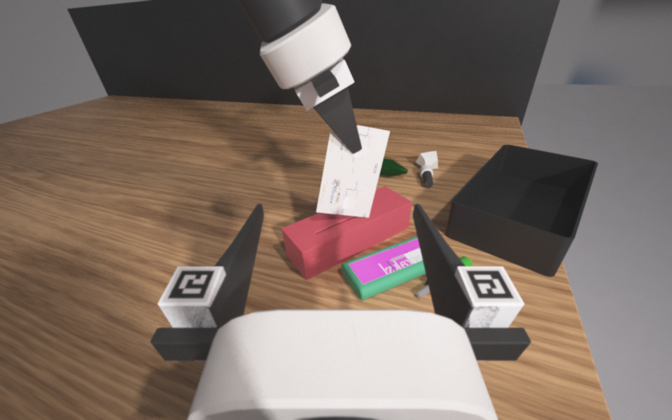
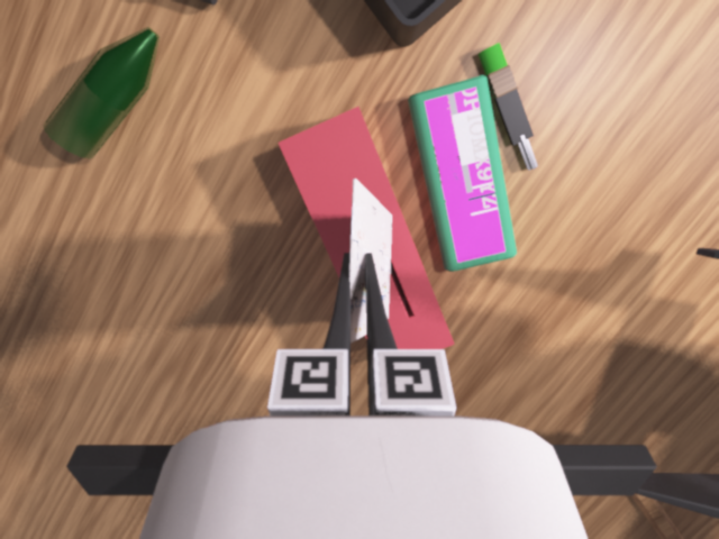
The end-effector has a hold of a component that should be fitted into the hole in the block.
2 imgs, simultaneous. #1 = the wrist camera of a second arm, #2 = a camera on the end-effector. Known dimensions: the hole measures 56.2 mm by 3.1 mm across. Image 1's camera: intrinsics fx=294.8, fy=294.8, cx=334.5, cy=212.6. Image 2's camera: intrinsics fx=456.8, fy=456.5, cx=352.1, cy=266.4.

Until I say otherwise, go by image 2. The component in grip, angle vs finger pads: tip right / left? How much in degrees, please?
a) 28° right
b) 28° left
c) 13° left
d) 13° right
d
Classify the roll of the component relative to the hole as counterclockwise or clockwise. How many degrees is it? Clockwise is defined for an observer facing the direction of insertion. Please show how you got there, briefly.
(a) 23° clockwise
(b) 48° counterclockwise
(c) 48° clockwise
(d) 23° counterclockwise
Across its tip, its midline runs from [387, 318] to [391, 218]
Matched to the hole, that would run from [407, 315] to [371, 221]
So it's rolled about 23° clockwise
Answer: a
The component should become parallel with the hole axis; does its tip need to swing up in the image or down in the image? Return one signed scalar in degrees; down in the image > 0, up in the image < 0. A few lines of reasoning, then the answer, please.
Tip at [389, 268]
50 mm back along its center line: [371, 264]
If it were straight, that would be at [394, 299]
The difference has a component of 32.6 px up in the image
At about 2.38 px/mm, that's 32.6 / 2.38 = 13.7 mm
Its tail end leans asin(13.7 / 50) = 16° that way, so its tip points down in the image
Answer: -16
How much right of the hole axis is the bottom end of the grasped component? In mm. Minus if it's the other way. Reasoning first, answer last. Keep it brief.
Tip at [389, 268], hole at [391, 270]
Gap along the axis ≈ 7.5 mm
Pushed straight in, it lands at [388, 264]
Its miss has a component of 3.1 px left
Scale that way ≈ 1.91 px/mm
Offset = 3.1 / 1.91 = 1.6 mm
Answer: -1.6
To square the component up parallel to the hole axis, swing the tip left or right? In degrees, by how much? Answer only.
11° left
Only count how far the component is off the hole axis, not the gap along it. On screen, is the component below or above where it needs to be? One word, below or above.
above
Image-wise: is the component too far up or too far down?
Too far up
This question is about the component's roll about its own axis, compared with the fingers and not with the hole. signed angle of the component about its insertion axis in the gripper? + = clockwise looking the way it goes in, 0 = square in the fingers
+2°
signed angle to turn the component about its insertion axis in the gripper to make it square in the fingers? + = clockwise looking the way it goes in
-2°
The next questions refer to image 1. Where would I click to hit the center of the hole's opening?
[340, 222]
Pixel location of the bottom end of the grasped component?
[342, 214]
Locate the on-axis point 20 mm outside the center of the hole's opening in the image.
[339, 205]
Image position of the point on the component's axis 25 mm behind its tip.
[348, 191]
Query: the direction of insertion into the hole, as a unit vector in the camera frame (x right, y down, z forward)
[0.06, 0.82, 0.57]
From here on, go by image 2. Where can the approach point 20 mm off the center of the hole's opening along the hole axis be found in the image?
[393, 281]
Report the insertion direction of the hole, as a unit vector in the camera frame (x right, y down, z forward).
[0.04, -0.25, 0.97]
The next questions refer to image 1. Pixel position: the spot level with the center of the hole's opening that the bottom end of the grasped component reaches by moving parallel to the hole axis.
[343, 221]
